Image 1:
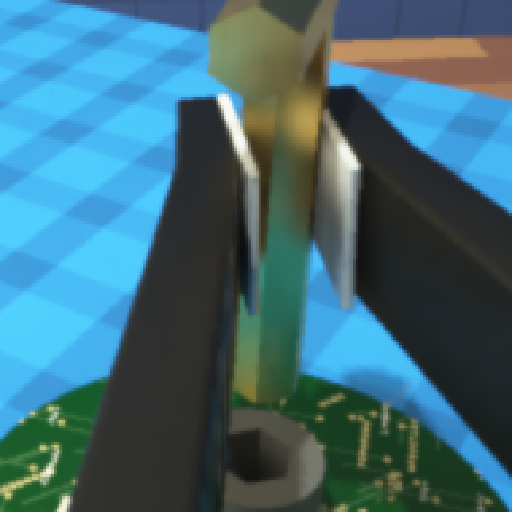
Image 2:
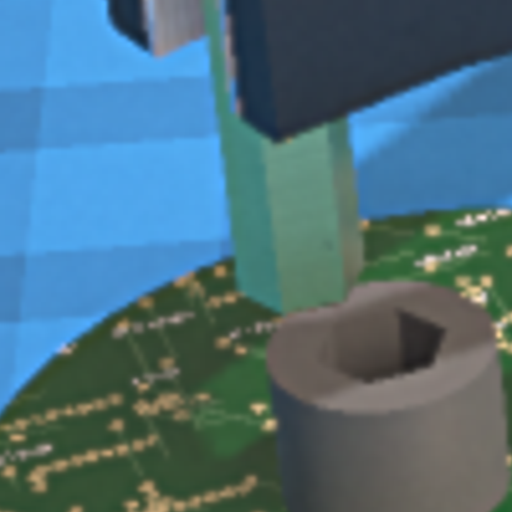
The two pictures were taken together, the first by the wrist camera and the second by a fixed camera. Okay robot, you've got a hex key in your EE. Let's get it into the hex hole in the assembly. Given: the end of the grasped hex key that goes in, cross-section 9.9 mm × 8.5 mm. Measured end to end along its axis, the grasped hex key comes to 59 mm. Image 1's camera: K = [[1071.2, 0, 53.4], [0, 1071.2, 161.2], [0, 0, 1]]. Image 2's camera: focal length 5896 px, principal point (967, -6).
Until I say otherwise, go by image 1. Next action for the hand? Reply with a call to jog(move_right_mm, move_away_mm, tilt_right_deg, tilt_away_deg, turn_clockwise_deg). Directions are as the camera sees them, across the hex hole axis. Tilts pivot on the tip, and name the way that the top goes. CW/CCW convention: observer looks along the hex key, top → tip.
jog(-0.5, -5.6, 0, 0, -3)
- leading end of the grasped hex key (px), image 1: (263, 383)
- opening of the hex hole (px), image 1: (254, 455)
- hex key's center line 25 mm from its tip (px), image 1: (275, 219)
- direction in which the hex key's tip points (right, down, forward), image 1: [0.03, 0.88, 0.48]
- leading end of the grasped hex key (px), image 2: (302, 284)
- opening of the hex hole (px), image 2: (381, 345)
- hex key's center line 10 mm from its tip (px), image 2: (289, 173)
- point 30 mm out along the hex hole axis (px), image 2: (345, 12)
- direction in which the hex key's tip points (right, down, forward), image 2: [0.04, 0.86, 0.52]
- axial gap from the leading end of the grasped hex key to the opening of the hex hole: 7.4 mm
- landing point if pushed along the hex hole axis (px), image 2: (312, 364)
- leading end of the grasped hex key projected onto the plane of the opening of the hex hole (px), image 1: (260, 426)
